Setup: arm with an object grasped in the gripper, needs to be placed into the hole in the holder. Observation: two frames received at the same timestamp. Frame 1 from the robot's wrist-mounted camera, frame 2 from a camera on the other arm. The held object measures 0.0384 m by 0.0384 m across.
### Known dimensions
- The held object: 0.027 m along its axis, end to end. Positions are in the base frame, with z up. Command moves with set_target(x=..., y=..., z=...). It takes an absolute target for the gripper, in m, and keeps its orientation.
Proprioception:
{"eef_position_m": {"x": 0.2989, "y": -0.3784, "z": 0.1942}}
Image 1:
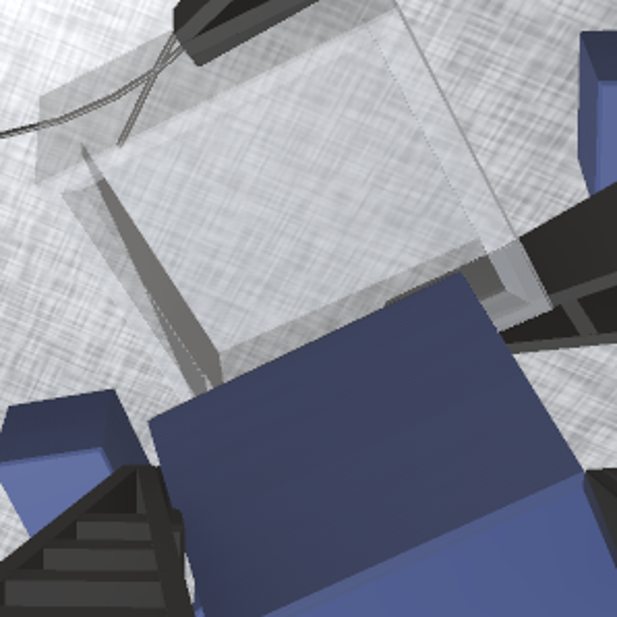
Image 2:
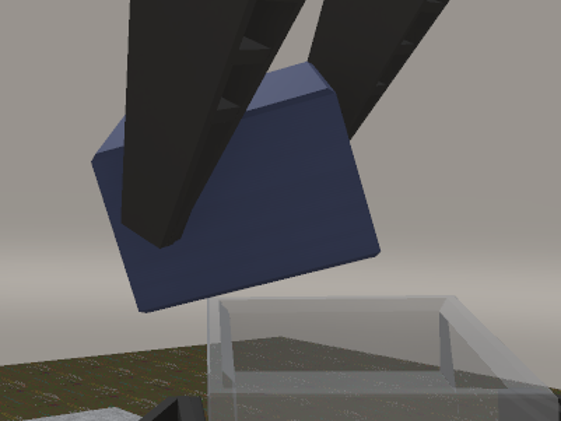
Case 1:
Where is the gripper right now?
{"x": 0.2989, "y": -0.3784, "z": 0.1942}
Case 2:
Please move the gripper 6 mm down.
set_target(x=0.2989, y=-0.3784, z=0.1882)
